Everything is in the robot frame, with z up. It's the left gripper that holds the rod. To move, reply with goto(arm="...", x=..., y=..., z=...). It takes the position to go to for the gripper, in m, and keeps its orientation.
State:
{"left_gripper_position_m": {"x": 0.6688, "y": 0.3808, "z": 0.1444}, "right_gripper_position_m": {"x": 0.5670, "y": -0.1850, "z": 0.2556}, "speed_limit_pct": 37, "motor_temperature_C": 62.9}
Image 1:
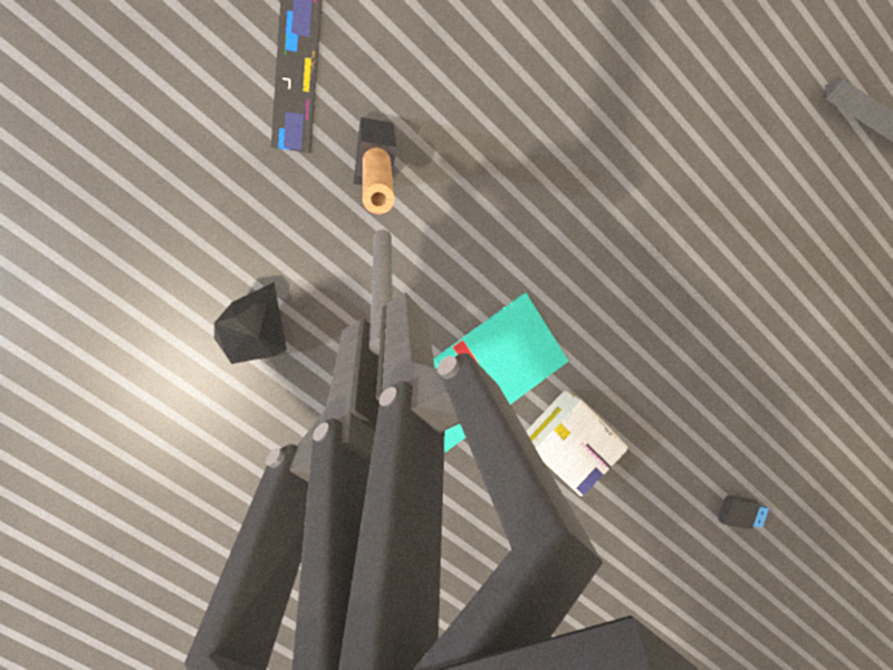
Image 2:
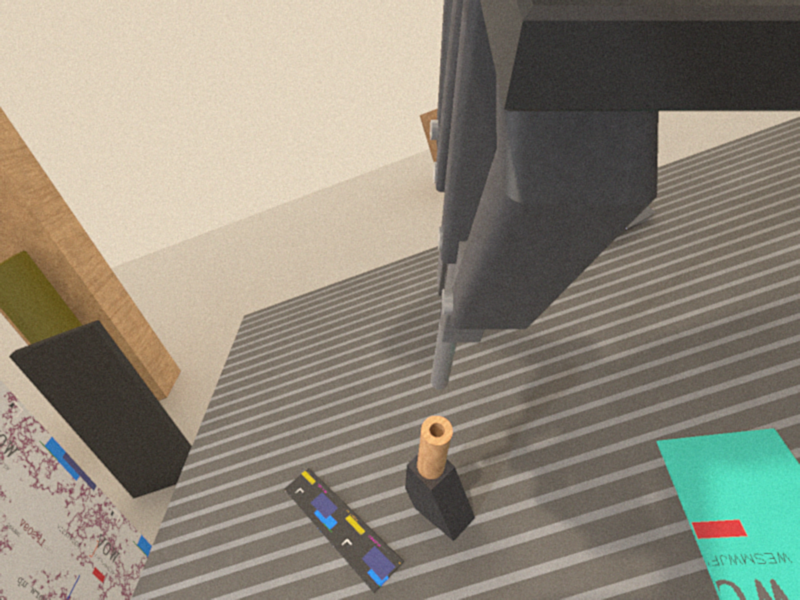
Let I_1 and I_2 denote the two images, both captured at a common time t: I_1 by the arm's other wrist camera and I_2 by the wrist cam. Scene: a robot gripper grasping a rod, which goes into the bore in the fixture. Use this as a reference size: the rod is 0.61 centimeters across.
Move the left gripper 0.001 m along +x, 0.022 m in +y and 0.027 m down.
goto(arm="left", x=0.6698, y=0.4028, z=0.1174)
